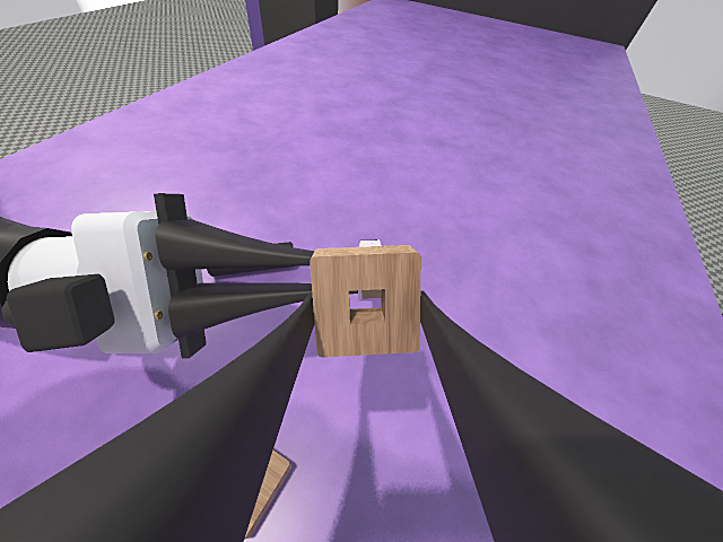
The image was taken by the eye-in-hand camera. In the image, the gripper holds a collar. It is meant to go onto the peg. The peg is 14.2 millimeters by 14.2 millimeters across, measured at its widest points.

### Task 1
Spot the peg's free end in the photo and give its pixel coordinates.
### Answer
[371, 288]
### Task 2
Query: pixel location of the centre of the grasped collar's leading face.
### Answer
[365, 293]
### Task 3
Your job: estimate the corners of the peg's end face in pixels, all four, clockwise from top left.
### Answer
[361, 278], [382, 278], [382, 298], [361, 298]
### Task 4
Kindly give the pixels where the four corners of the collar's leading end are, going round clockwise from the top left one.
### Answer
[313, 248], [412, 244], [411, 334], [320, 338]
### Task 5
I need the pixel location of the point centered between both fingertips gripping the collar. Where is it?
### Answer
[366, 304]
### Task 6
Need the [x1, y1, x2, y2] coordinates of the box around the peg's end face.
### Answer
[361, 278, 382, 298]
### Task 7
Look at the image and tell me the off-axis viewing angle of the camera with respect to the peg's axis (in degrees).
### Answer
16°
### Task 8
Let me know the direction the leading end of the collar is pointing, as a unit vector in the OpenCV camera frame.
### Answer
[-0.04, -0.26, 0.96]
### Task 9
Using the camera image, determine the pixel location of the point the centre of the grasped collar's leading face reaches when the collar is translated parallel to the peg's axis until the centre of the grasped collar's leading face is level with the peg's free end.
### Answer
[365, 288]
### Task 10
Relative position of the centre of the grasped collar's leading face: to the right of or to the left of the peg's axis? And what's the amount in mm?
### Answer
Left, 3.3 mm
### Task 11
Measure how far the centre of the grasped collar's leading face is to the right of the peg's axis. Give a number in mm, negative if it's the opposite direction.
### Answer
-3.3
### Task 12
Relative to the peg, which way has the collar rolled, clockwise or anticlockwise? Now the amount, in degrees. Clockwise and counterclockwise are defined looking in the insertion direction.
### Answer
0°
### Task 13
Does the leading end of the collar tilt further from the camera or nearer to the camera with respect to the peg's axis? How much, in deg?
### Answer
Nearer, 3°
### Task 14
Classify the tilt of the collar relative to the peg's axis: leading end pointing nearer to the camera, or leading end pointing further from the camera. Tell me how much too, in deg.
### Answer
Nearer, 3°
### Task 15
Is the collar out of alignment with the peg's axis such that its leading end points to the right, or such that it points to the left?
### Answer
Left
